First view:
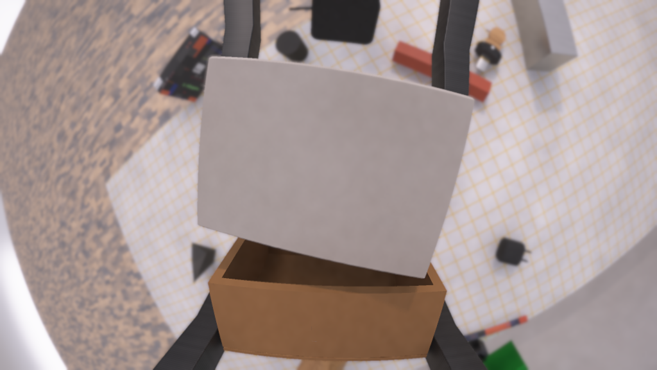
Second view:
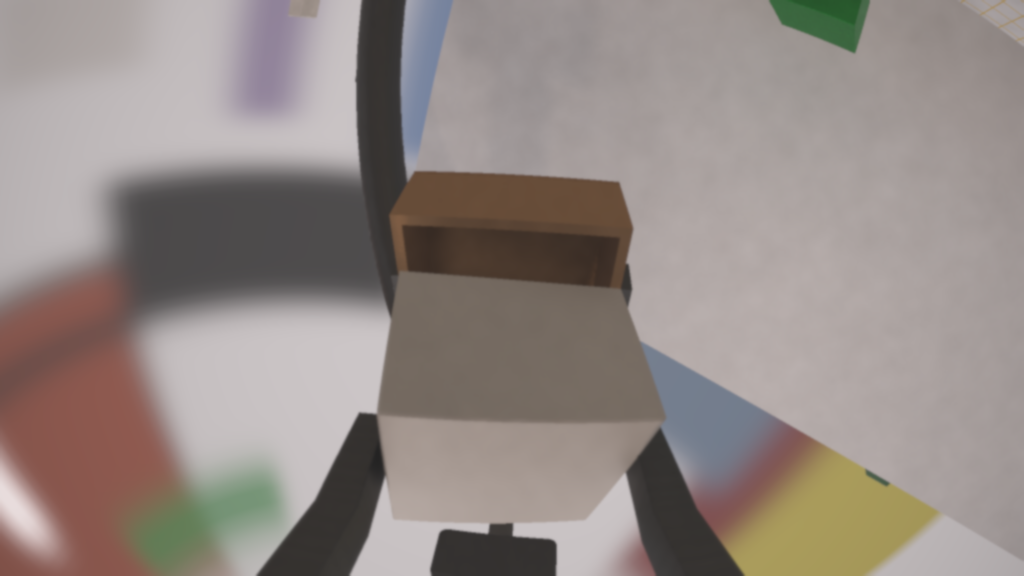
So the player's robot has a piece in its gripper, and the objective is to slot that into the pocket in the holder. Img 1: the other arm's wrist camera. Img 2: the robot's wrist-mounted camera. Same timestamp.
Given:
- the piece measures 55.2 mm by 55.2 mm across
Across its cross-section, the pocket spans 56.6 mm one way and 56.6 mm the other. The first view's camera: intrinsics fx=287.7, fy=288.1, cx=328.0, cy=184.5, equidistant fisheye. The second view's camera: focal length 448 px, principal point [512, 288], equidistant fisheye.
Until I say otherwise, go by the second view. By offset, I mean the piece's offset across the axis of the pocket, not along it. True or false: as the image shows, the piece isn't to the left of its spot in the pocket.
False
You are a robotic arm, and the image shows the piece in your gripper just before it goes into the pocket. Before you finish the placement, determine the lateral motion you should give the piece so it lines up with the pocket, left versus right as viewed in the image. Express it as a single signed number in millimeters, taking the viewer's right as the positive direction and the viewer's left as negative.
+1.3 mm
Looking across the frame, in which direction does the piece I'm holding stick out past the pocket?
To the left.
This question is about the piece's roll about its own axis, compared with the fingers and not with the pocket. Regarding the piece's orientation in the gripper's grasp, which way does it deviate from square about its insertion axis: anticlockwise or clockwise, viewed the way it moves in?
Clockwise
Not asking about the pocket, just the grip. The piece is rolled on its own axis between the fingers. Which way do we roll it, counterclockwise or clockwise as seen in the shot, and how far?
Counterclockwise, 8°
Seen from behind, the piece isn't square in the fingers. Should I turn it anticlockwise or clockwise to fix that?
anticlockwise
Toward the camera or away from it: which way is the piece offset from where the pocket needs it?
Away
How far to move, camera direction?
5.8 mm toward the camera.
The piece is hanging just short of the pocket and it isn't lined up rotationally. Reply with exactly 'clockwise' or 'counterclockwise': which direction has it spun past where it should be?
clockwise
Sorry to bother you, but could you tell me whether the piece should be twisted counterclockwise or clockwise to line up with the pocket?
Counterclockwise
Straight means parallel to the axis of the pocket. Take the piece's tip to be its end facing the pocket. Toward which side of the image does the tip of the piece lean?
Left
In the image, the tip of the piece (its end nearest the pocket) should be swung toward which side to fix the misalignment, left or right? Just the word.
right
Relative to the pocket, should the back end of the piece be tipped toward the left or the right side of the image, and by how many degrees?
Toward the left side, 8 degrees
